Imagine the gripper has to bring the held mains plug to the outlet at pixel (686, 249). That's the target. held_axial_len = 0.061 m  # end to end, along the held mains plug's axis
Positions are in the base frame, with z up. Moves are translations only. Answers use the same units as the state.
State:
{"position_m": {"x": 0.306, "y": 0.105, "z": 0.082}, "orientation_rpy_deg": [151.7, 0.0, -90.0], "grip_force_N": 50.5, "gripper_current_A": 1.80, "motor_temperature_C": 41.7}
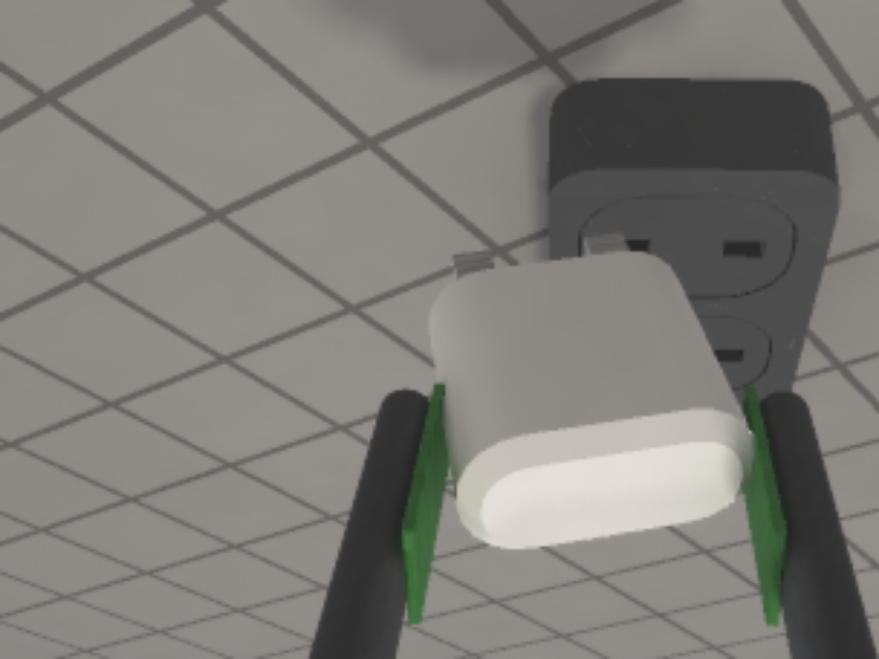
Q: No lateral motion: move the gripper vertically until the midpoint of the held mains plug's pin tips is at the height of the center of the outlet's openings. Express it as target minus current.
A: {"x": 0.000, "y": 0.000, "z": -0.020}

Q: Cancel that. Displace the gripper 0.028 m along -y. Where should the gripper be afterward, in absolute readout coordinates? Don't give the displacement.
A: {"x": 0.306, "y": 0.077, "z": 0.082}

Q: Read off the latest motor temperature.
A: 41.7 C
